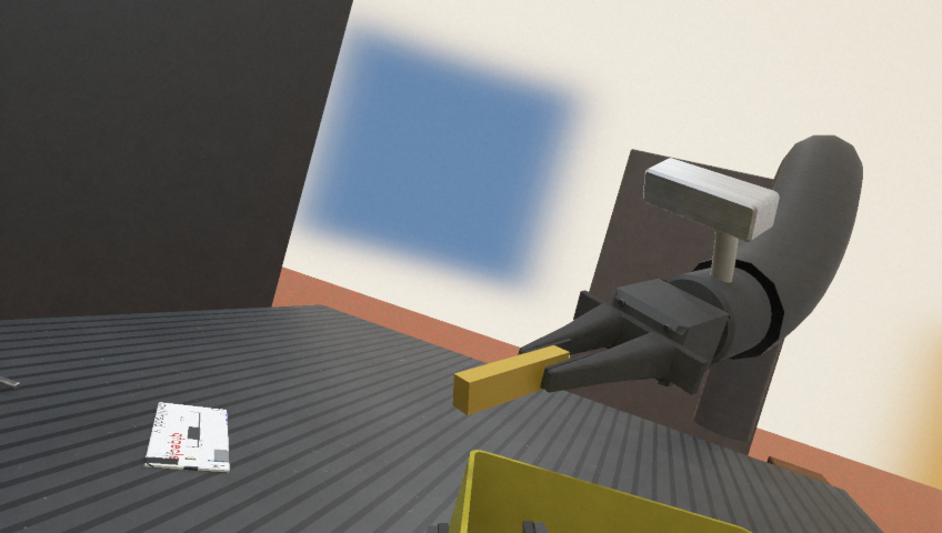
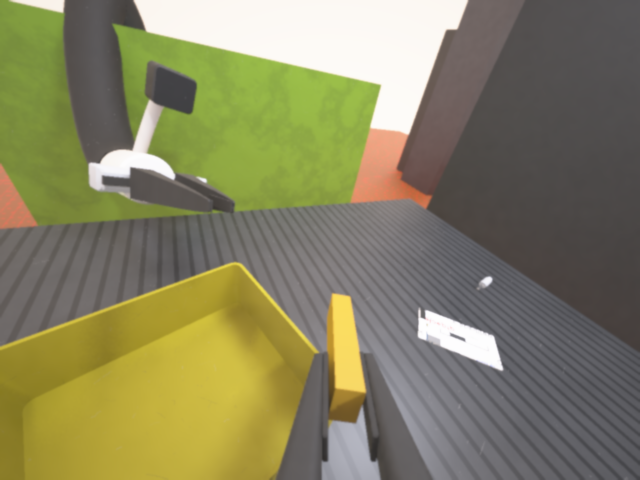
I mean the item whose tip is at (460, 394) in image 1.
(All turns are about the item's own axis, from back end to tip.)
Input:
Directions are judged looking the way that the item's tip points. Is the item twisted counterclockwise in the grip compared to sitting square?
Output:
No
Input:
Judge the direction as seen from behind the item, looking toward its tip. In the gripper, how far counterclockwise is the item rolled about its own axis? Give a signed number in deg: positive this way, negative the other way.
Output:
-11
